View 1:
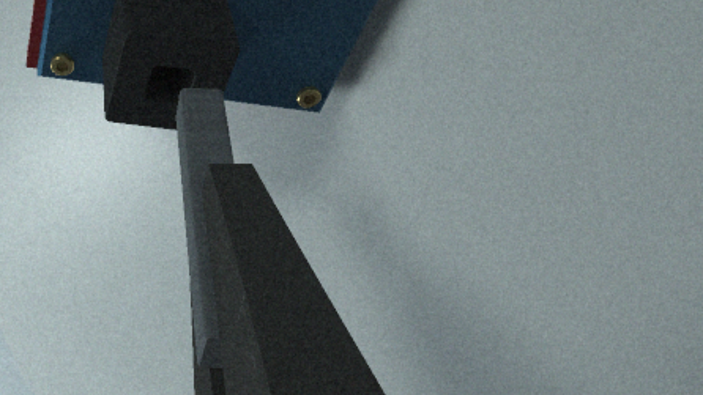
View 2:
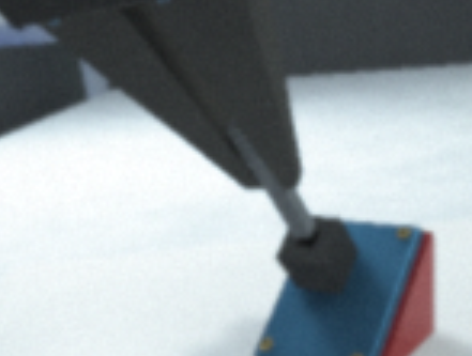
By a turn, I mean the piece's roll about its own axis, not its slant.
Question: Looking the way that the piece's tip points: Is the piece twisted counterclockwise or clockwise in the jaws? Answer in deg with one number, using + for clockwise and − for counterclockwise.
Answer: 0
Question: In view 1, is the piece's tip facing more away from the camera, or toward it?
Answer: away
